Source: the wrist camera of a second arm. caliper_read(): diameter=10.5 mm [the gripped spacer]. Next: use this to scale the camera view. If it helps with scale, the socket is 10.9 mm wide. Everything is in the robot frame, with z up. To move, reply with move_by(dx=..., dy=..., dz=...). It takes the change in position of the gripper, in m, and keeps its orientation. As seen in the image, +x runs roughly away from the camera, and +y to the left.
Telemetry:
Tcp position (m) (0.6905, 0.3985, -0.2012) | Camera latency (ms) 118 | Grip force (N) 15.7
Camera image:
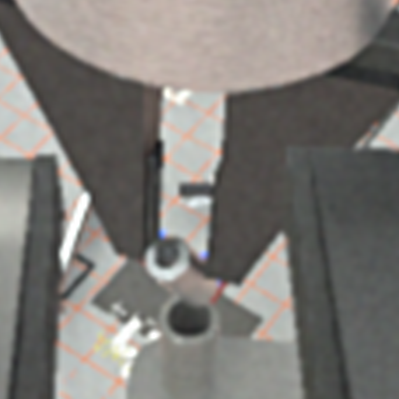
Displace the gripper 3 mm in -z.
move_by(dx=0.0000, dy=0.0000, dz=-0.0030)

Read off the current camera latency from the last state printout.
118 ms
